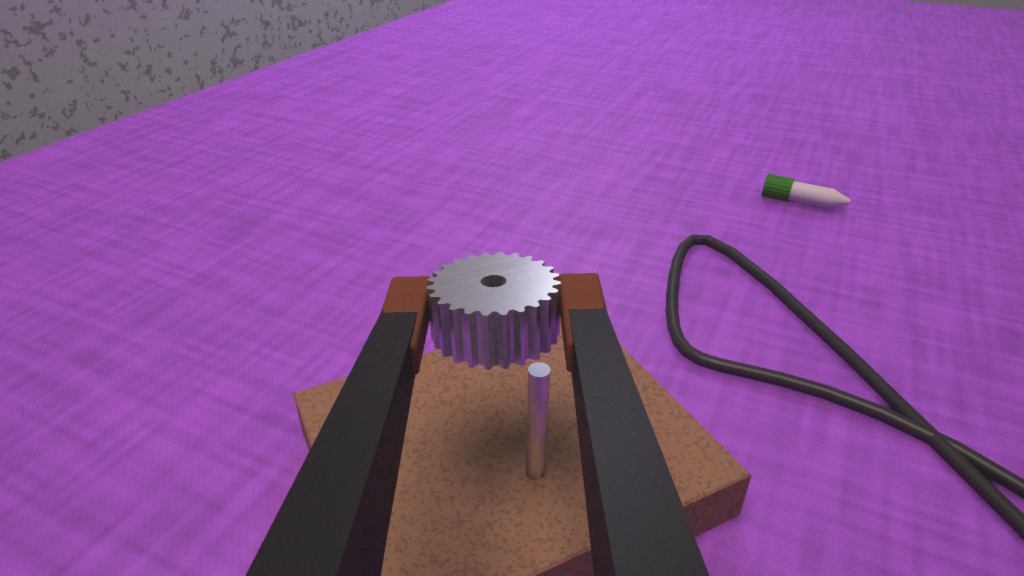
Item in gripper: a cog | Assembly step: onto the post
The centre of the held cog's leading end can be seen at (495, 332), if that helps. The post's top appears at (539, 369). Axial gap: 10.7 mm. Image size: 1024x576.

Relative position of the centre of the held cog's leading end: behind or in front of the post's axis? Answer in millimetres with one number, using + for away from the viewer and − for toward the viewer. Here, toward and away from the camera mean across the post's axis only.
0
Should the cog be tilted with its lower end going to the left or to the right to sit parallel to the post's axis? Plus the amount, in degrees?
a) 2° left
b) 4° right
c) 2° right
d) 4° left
a
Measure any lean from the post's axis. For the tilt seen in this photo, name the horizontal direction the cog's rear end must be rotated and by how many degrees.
Right, 2°
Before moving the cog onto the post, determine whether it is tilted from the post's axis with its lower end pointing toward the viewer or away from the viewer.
Toward
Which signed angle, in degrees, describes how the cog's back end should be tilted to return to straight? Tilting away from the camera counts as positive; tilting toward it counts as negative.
-5°
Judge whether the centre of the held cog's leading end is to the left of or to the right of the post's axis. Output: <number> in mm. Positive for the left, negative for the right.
+10
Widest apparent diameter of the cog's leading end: 115 px
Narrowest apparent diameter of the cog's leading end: 62 px
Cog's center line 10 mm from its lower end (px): (494, 293)
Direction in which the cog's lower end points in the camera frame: [0.02, 0.88, 0.48]
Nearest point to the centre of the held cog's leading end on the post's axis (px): (540, 333)
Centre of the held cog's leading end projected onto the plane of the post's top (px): (495, 368)
